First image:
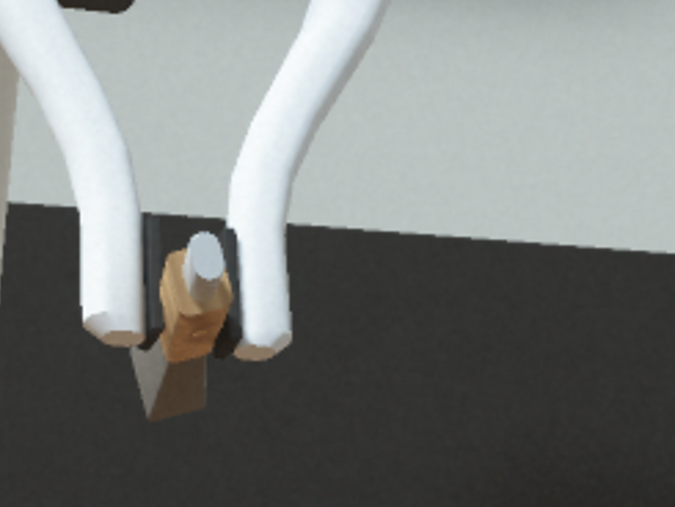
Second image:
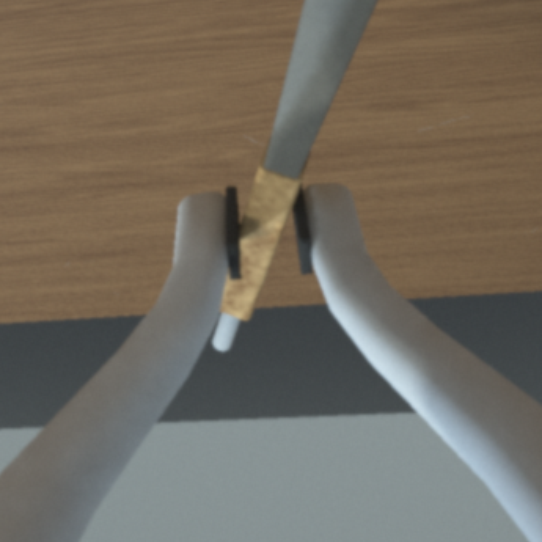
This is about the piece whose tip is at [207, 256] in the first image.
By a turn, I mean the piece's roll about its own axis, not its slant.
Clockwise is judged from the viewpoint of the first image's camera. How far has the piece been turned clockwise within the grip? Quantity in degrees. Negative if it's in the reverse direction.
-18

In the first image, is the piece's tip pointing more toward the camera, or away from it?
Toward

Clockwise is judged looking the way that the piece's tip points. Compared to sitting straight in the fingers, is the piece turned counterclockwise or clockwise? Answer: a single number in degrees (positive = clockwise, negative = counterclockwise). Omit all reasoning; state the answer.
18

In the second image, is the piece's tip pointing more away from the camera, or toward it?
Away
